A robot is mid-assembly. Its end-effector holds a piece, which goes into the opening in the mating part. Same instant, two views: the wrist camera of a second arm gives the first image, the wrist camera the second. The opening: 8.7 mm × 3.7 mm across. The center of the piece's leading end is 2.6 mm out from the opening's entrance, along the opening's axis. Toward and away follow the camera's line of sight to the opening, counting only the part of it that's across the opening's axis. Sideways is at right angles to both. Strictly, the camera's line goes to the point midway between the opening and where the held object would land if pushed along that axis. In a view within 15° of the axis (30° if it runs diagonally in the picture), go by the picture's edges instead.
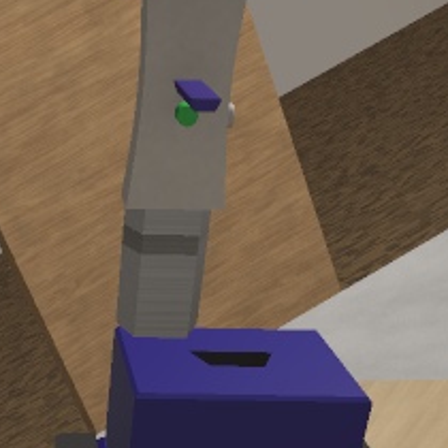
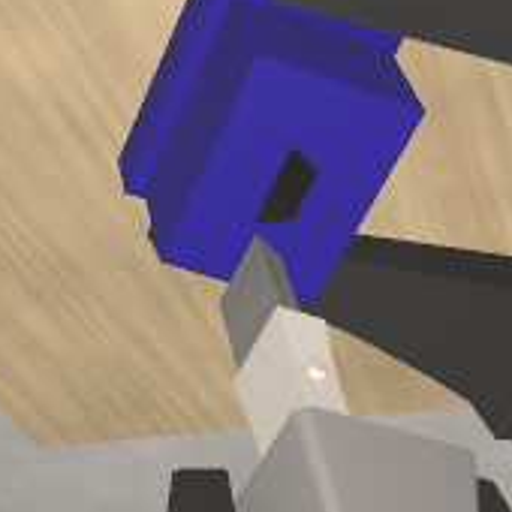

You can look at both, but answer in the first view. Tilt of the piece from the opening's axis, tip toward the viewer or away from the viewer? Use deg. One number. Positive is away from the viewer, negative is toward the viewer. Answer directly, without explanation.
1
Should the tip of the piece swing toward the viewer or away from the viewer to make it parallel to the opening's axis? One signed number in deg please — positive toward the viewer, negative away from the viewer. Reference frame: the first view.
1
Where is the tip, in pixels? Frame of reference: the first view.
(158, 331)
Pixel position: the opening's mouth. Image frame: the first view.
(234, 359)
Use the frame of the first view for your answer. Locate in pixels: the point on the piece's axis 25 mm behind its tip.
(185, 66)
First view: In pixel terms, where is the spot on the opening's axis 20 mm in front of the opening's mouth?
(265, 158)
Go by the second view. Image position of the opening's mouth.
(288, 191)
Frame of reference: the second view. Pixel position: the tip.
(252, 271)
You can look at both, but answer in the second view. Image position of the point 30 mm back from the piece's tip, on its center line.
(316, 476)
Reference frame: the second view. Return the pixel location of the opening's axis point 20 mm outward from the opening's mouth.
(333, 310)
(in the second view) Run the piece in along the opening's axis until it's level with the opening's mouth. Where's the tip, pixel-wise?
(247, 257)
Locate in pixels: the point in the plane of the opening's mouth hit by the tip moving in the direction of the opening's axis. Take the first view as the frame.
(155, 355)
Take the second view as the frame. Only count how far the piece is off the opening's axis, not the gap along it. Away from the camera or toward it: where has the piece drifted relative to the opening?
Away from it
